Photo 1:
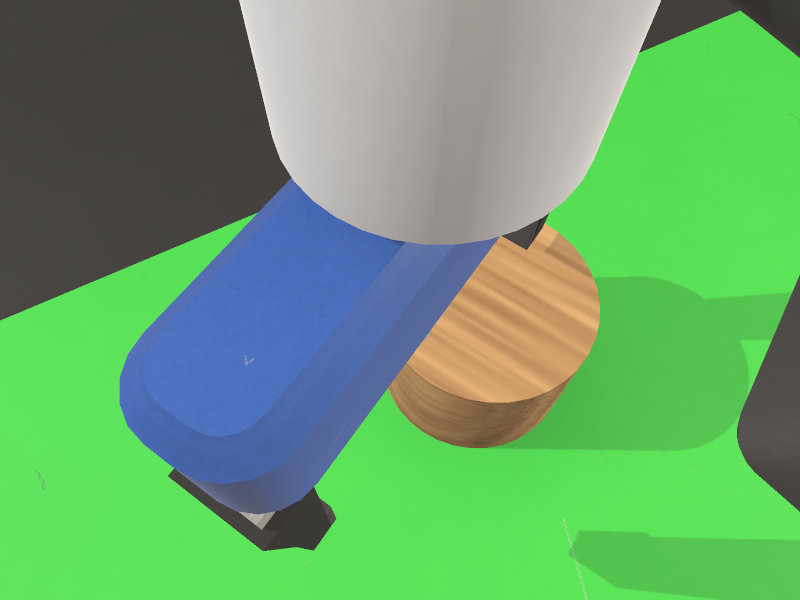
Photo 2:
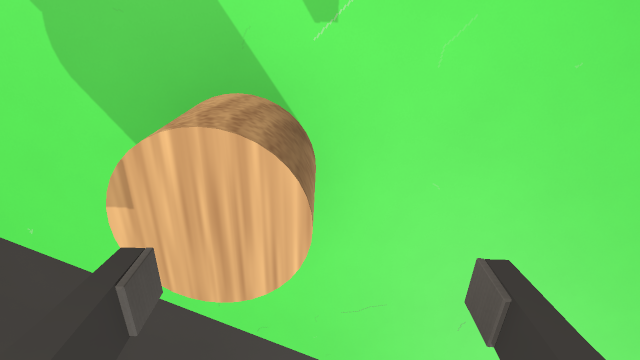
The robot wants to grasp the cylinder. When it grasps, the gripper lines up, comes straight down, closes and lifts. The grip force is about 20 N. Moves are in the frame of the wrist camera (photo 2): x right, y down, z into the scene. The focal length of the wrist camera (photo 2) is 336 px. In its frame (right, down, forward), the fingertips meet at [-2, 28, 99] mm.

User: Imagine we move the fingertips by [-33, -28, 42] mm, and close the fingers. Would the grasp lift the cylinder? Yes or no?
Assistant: Yes
